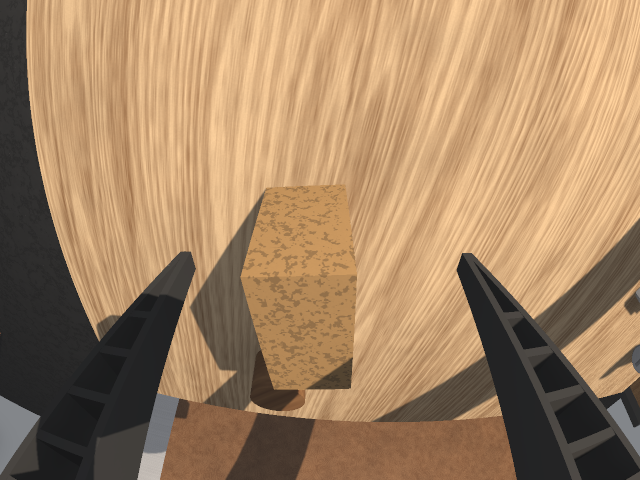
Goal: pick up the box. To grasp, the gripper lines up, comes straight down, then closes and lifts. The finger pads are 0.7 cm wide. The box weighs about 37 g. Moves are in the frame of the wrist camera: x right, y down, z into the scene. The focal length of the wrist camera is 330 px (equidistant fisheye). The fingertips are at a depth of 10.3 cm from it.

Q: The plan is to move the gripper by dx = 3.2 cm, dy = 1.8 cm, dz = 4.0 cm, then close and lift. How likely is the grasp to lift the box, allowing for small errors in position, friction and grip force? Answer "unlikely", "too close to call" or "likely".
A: unlikely
